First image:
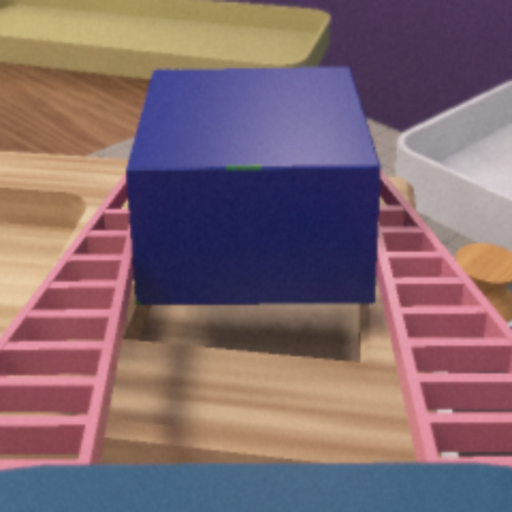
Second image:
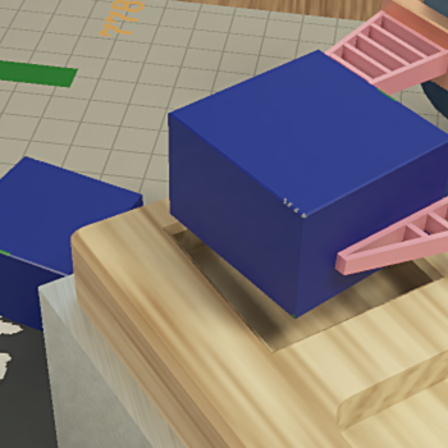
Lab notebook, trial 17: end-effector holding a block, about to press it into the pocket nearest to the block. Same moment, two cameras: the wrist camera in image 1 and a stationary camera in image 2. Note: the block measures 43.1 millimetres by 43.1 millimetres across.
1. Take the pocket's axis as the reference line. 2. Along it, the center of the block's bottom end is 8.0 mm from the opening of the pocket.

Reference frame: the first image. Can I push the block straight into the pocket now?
No. Turn the block 8° clockwise, as seen from its upper end. Then guide it straight in.
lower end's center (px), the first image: x=253, y=235
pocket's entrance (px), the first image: x=254, y=269
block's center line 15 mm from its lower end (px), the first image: x=252, y=171
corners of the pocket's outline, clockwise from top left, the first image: x=174, y=204, x=361, y=217, x=360, y=355, x=122, y=332
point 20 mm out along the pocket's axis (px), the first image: x=253, y=185
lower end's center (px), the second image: x=303, y=226
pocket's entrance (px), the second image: x=302, y=252
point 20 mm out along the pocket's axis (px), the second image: x=307, y=184
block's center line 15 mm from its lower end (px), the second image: x=307, y=174
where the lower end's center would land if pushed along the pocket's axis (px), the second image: x=301, y=252
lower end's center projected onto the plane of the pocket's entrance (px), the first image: x=254, y=268
